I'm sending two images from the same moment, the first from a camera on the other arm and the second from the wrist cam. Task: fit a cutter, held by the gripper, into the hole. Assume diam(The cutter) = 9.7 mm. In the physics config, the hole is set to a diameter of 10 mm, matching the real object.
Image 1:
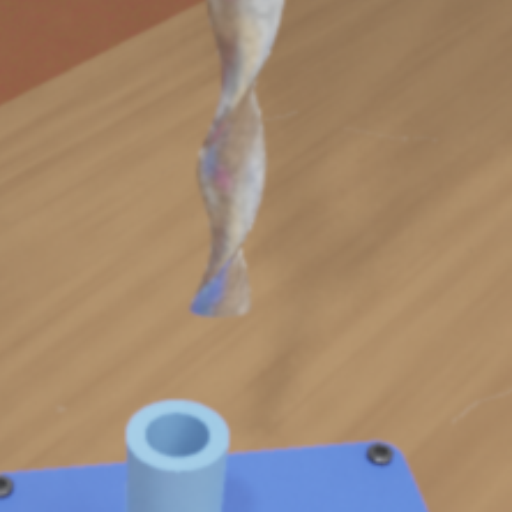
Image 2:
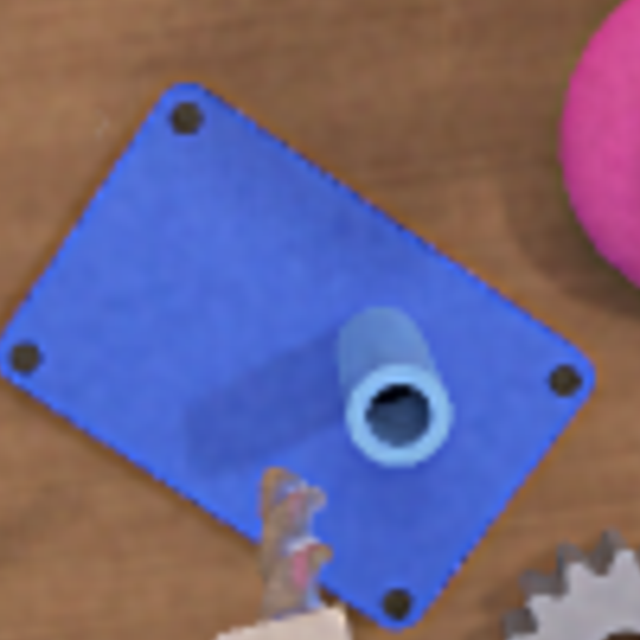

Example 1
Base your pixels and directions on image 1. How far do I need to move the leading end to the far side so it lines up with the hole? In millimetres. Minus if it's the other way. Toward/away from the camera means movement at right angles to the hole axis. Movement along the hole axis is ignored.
-17.5

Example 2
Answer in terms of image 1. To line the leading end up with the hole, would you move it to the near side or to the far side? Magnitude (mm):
17.5 mm to the near side

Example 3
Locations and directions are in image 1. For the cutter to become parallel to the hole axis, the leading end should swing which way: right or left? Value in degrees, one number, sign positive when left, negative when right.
0.3
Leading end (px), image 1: (220, 308)
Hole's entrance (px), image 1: (177, 434)
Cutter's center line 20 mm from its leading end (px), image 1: (229, 193)
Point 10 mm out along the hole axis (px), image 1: (180, 384)
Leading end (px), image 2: (291, 488)
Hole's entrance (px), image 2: (398, 415)
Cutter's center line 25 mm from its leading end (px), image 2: (294, 543)
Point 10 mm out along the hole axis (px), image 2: (403, 432)
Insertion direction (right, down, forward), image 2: [0.00, -0.23, 0.97]
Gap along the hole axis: 10.9 mm
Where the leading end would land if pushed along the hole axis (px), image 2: (290, 467)
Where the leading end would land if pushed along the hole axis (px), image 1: (215, 363)

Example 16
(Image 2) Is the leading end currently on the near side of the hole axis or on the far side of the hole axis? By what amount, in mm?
5.5 mm to the far side
